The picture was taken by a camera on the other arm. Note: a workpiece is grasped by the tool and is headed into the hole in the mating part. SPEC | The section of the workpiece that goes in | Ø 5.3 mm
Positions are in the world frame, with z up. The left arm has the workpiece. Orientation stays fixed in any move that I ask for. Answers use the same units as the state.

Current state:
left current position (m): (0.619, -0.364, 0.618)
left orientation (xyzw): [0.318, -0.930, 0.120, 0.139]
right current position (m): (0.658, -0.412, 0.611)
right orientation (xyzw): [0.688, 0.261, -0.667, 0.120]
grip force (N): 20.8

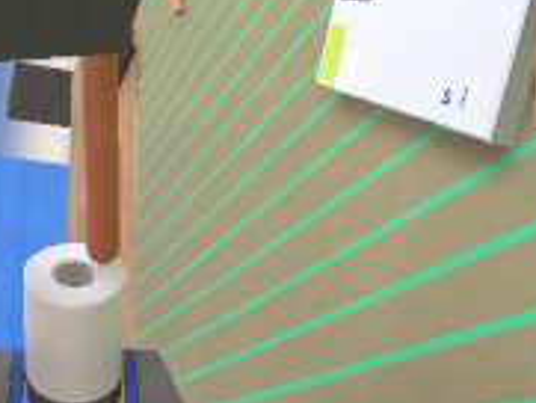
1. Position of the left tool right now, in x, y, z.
(0.619, -0.364, 0.618)

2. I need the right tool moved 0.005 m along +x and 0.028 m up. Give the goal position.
(0.663, -0.412, 0.639)
